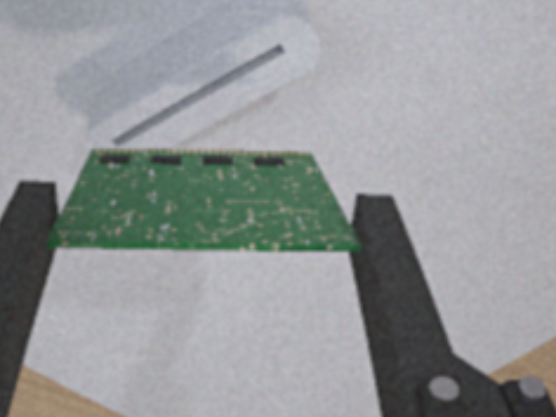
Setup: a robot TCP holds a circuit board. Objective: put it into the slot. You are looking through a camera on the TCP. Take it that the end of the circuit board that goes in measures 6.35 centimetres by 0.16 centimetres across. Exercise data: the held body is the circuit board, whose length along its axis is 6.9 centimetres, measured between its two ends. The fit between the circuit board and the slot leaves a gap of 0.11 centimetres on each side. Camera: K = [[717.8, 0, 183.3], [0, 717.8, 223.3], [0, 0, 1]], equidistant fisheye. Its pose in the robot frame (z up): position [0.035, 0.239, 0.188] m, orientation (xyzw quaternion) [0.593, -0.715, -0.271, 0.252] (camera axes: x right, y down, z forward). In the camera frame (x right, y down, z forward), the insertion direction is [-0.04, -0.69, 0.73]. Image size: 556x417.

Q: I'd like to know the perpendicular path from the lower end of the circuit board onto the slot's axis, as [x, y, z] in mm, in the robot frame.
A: [-1.3, 0.5, 0.0]
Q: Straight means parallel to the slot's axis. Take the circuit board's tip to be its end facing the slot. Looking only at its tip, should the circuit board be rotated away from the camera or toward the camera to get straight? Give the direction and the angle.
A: Toward the camera, 21.8°
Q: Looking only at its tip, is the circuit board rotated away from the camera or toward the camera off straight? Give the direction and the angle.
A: Away from the camera, 21.8°
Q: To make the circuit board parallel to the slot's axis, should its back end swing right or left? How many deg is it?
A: Right, 1.0 degrees
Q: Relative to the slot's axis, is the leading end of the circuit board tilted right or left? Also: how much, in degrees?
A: Right, 1.0 degrees
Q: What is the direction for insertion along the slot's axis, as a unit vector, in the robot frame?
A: [0.00, 0.00, -1.00]
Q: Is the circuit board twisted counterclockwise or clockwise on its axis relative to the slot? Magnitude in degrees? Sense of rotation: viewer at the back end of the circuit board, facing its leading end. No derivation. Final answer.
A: Clockwise, 34.5 degrees
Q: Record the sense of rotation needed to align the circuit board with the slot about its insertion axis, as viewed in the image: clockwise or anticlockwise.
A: anticlockwise
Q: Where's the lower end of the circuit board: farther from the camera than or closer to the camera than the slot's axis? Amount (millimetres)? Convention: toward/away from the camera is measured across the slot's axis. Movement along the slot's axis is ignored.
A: Closer, 1.3 mm
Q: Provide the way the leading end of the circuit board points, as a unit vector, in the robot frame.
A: [-0.37, 0.01, -0.93]
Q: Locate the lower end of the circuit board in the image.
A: (201, 151)
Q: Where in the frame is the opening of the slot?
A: (195, 97)
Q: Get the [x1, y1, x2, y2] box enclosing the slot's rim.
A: [110, 43, 286, 147]
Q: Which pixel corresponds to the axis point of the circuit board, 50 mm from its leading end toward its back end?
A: (203, 213)
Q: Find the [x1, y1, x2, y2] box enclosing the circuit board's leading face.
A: [95, 148, 307, 156]
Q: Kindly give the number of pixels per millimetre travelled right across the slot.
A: 3.1
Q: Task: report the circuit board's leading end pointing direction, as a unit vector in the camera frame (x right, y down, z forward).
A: [0.01, -0.37, 0.93]
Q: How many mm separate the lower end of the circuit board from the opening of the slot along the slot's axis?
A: 30.8 mm
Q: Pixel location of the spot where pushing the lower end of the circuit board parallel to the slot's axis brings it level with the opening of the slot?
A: (196, 93)
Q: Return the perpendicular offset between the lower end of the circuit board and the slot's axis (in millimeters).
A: 1.4 mm
